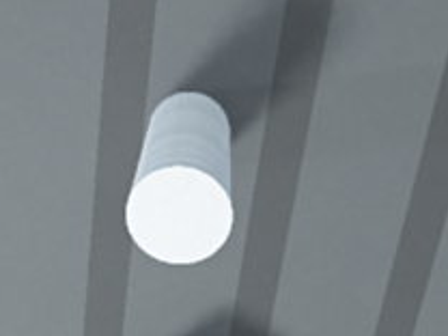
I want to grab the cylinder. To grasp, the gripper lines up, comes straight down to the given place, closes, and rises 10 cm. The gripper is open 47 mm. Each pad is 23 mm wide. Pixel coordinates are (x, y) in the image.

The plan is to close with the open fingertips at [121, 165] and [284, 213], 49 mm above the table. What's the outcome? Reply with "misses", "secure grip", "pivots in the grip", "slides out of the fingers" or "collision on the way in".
secure grip
